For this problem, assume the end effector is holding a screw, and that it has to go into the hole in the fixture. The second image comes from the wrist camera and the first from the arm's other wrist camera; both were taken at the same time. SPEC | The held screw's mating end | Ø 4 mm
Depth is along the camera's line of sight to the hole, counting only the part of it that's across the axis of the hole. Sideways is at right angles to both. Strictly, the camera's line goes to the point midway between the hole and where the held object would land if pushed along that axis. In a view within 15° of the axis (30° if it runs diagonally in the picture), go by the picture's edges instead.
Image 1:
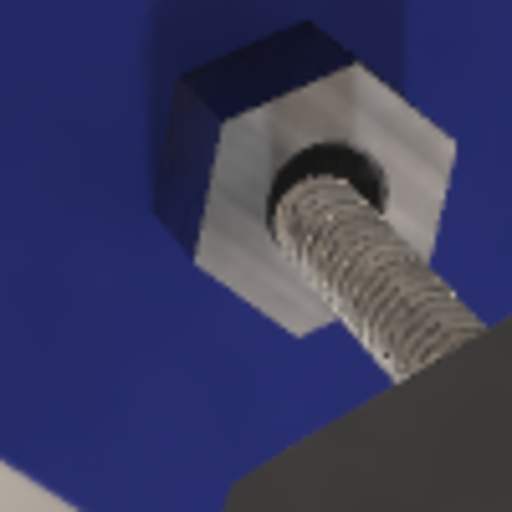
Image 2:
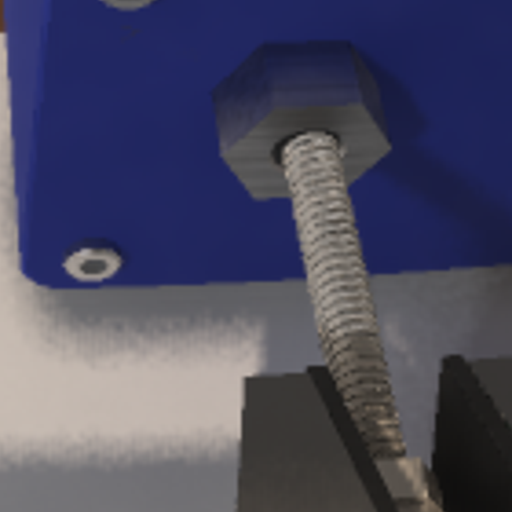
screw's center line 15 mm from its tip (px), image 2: [347, 324]
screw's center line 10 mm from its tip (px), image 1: [403, 314]
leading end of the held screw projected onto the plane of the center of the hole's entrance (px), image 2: [309, 146]
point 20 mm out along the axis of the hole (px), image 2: [353, 394]
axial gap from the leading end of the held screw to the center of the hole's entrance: 0.2 mm
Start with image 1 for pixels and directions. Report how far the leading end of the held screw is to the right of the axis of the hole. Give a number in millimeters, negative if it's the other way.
-0.7
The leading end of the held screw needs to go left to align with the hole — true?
no
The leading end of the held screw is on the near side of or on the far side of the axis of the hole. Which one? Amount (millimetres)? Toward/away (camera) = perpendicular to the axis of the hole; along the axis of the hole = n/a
0.1 mm to the far side
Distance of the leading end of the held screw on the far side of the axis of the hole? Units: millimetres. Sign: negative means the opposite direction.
0.1
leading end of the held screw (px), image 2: [309, 148]
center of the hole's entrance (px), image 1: [327, 202]
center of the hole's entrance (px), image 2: [307, 153]
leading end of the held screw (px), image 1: [316, 217]
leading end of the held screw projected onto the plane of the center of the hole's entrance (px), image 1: [315, 216]
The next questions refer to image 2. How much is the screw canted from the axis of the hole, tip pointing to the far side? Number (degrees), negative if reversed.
1
